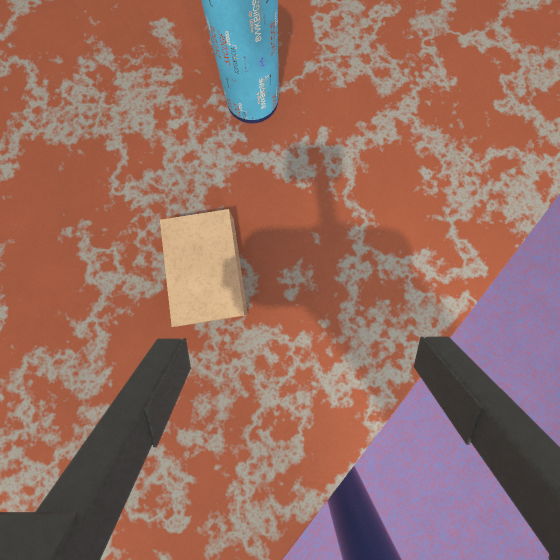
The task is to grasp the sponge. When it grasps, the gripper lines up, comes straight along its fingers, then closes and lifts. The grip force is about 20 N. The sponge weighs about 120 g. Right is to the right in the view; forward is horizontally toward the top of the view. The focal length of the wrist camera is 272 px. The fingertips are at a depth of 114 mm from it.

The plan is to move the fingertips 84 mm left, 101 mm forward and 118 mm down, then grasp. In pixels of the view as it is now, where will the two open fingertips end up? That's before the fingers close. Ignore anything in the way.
(142, 219) and (249, 218)

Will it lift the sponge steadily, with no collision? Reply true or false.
true
